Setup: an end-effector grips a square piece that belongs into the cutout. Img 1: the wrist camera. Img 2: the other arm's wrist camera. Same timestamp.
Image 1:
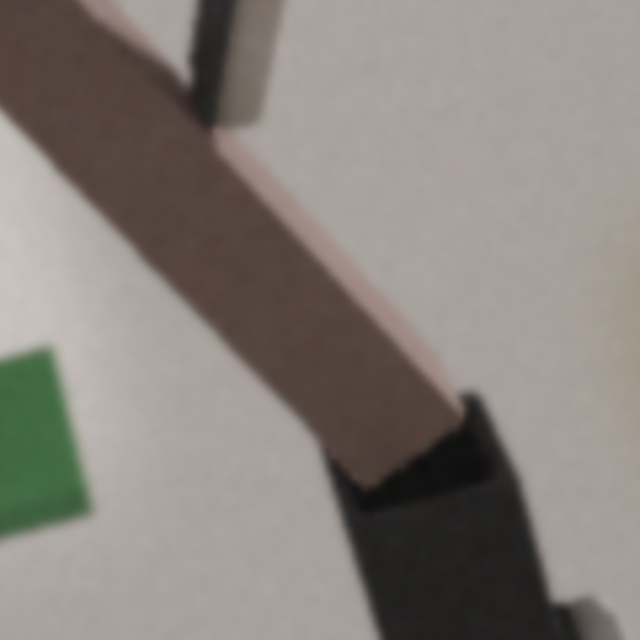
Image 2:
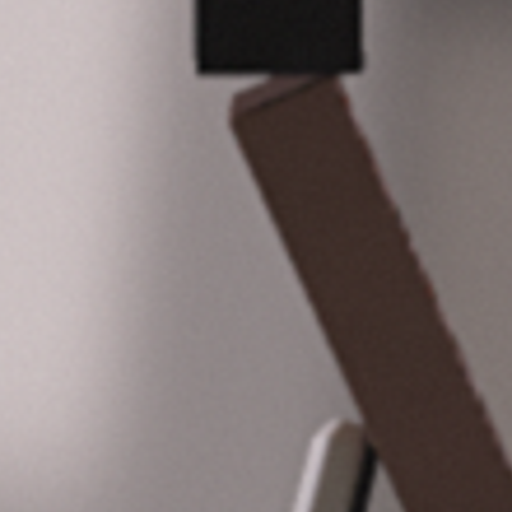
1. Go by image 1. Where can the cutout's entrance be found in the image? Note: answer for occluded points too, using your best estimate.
(413,456)
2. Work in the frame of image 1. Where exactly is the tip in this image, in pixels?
(404,422)
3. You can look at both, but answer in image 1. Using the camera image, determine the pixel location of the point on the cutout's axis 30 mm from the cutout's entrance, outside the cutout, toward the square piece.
(323,143)
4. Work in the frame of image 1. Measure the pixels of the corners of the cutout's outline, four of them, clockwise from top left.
(333,436), (464,399), (500,478), (359,517)
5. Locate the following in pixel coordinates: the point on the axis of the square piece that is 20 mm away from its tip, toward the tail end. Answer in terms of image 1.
(253,263)
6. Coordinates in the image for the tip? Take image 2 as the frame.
(278,84)
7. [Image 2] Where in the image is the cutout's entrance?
(279,61)
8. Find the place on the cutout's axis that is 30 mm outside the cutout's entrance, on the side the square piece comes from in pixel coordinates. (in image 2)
(284,389)
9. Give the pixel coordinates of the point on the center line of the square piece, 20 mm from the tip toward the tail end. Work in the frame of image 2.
(367,282)
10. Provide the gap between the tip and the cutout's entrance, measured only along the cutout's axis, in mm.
2.4
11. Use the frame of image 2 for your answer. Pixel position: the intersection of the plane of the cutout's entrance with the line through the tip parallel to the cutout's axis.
(278,58)
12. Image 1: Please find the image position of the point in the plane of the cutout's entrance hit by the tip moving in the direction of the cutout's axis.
(410,445)
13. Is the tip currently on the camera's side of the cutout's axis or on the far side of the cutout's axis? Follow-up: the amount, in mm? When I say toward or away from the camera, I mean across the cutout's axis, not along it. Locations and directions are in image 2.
1.6 mm to the far side
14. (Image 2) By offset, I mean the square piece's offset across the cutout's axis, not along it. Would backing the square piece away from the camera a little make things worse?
Yes
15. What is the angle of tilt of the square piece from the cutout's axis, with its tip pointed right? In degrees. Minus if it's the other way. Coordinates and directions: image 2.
-23
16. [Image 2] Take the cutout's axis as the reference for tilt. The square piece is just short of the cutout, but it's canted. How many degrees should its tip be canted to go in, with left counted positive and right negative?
-23°
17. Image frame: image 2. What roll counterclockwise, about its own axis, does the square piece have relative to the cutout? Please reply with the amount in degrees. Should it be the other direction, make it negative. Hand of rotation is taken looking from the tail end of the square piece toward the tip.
0
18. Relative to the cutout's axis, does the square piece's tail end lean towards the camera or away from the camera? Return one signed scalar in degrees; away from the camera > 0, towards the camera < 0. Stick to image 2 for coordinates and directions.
0
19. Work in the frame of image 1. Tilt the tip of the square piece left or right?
Left
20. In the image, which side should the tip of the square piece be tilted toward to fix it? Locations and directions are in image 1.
Left
